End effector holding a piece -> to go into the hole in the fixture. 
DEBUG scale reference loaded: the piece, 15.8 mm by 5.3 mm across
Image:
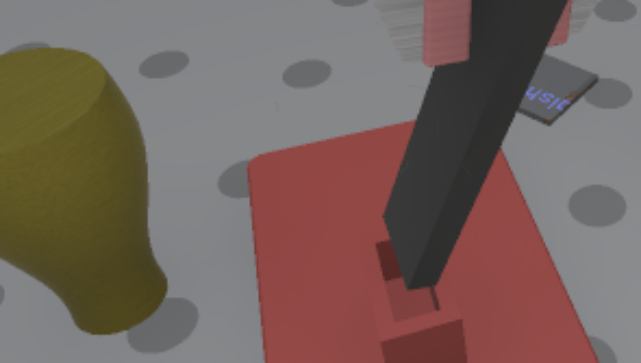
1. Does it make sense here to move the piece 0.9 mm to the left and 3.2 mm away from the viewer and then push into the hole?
No. That move goes the wrong way. Swing the piece's tail end 19° to the left and 9° away from the viewer, pivoting on its tip. Roll it 5° clockwise, as seen from its tail end. Shift the piece 0.9 mm to the left and 3.2 mm toward the viewer. Then push it straight in.
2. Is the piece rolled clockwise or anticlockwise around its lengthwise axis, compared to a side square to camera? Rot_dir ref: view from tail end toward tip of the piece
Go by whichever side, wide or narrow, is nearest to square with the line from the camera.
anticlockwise
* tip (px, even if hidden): [407, 252]
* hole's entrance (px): [406, 275]
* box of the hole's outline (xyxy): [375, 232, 440, 322]
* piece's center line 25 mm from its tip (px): [444, 160]
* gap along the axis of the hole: 2.1 mm
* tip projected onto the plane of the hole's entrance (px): [409, 260]
